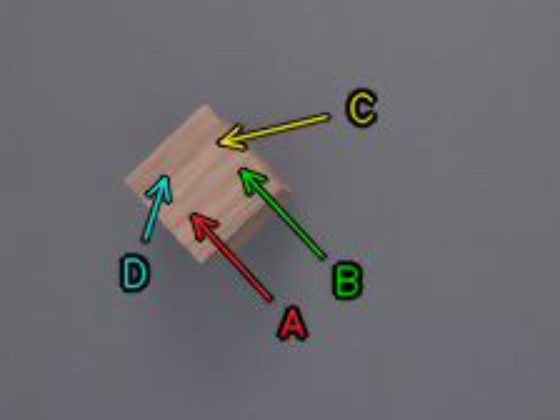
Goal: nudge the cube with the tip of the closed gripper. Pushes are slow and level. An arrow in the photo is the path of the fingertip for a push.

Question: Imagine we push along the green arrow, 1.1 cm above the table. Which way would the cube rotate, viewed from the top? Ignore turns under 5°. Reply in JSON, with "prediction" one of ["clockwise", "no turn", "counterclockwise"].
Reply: {"prediction": "counterclockwise"}
